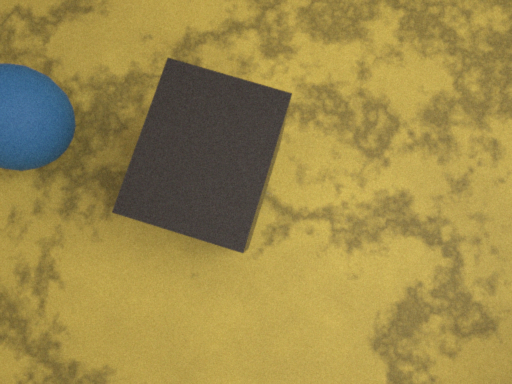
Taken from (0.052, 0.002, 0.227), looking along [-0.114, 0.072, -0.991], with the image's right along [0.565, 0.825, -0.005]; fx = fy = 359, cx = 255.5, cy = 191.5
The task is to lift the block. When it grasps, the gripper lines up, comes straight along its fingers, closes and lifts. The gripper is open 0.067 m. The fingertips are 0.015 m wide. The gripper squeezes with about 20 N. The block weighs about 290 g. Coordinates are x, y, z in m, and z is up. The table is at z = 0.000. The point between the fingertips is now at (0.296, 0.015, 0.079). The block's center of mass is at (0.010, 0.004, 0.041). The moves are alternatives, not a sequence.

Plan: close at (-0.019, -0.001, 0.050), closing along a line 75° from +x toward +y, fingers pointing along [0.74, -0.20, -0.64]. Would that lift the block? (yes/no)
no

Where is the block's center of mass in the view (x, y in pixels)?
(215, 171)

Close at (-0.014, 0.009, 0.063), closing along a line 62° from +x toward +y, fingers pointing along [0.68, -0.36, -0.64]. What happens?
A finger hits the block on the way in.
